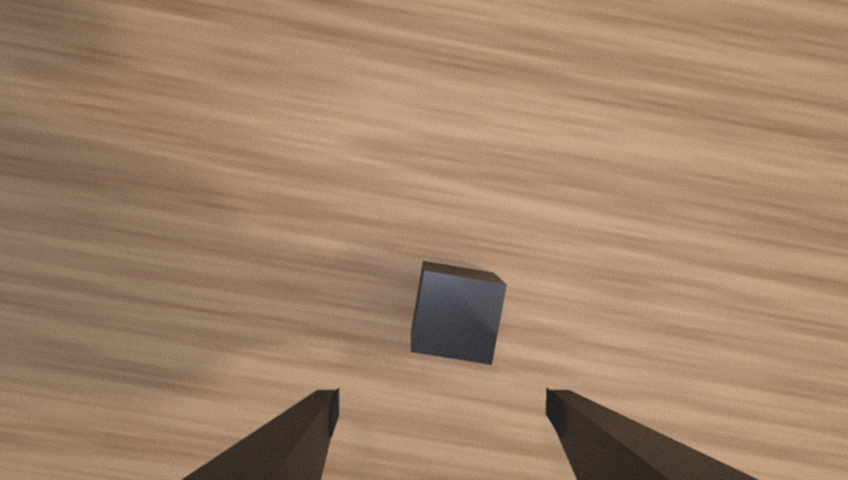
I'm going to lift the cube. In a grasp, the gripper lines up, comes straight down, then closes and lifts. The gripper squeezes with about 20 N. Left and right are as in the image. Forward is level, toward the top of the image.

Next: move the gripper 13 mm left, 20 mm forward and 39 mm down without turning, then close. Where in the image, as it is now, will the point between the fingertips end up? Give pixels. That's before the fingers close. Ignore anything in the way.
(402, 310)

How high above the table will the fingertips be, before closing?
17 mm

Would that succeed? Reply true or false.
false

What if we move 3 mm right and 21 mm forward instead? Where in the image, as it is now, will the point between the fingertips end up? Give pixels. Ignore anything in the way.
(451, 336)

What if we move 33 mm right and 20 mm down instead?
(531, 378)

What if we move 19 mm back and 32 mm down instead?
(438, 416)

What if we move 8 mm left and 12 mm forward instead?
(416, 363)

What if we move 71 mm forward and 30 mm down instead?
(438, 178)

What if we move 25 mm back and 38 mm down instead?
(437, 426)

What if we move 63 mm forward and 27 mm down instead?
(439, 200)
